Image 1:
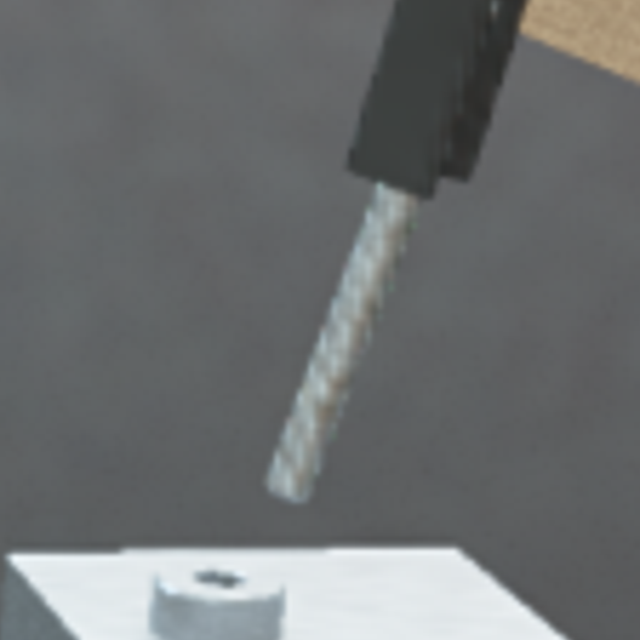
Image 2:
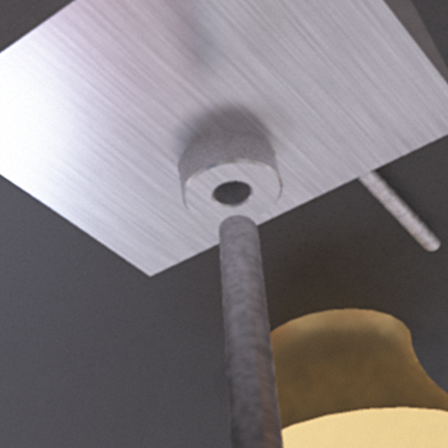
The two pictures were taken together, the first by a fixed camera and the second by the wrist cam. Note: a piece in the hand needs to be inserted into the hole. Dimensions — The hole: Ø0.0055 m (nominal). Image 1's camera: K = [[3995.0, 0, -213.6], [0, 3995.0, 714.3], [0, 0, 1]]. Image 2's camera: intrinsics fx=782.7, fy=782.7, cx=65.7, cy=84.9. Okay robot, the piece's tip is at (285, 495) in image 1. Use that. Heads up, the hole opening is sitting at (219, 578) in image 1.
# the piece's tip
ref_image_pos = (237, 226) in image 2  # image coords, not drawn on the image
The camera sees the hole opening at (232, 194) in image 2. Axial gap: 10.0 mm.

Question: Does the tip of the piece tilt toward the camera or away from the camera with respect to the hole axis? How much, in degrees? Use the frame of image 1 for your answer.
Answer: toward, 2.5°
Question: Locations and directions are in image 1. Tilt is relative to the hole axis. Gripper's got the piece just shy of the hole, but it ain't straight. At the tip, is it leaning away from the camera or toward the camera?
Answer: Toward
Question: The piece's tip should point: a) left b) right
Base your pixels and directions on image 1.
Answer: b
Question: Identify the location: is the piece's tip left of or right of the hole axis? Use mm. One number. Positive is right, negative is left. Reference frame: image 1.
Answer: 6.0
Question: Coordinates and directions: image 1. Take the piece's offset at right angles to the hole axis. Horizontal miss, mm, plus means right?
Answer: 6.0 mm
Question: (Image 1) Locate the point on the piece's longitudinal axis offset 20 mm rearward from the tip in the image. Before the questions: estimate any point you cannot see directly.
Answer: (352, 319)
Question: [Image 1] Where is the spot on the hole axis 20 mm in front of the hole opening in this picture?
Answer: (237, 397)
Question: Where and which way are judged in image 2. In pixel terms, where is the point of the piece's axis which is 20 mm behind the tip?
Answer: (248, 347)
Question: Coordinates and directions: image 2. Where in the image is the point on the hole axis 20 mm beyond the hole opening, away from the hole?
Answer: (257, 319)
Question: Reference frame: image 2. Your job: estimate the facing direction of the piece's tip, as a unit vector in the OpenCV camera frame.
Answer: [0.13, -0.50, 0.86]
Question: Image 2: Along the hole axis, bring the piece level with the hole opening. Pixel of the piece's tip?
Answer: (226, 168)
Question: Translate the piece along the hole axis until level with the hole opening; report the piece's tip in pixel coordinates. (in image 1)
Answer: (275, 585)
